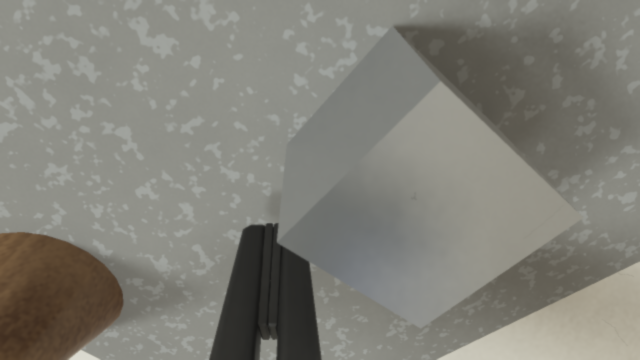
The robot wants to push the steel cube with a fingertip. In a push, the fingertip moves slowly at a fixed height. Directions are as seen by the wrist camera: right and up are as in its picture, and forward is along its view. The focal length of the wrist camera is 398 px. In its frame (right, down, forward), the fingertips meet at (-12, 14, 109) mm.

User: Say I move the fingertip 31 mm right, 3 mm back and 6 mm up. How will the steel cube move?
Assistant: It slides, and turns counterclockwise by about 30° (seen from above).

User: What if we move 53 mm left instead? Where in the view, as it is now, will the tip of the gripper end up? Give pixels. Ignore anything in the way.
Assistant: (80, 231)
